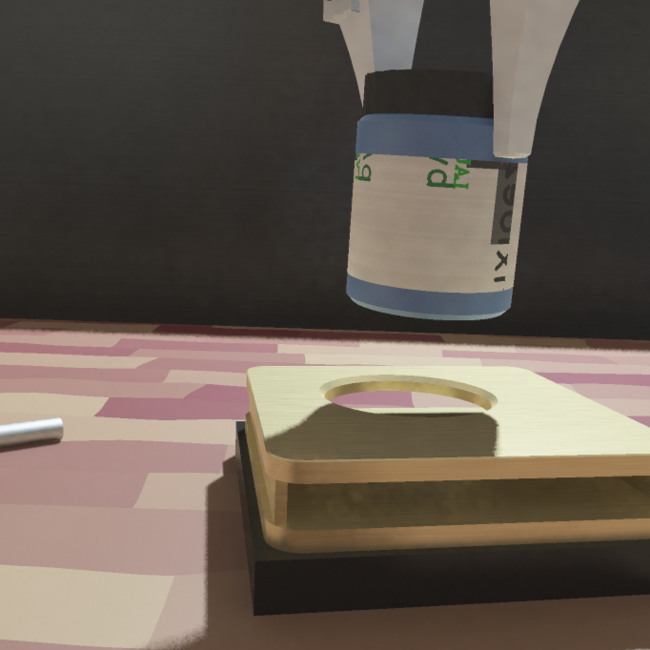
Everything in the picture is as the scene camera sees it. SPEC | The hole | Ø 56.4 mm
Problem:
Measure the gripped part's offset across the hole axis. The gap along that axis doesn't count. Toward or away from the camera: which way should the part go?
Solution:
Away from the camera
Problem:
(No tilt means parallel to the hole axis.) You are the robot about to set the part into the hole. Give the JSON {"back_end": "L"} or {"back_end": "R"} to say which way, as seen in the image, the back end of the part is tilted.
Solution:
{"back_end": "R"}
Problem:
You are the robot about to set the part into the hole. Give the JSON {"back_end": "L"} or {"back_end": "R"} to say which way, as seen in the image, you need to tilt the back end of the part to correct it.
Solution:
{"back_end": "L"}
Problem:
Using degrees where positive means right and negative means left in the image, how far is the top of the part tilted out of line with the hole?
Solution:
2°
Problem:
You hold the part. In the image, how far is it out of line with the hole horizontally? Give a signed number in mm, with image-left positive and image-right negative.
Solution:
-5 mm
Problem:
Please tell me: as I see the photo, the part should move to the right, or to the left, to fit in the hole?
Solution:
To the left
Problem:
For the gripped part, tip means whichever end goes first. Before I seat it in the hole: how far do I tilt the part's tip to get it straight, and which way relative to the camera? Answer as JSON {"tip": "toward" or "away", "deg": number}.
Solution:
{"tip": "toward", "deg": 5}
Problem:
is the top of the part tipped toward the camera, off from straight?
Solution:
yes
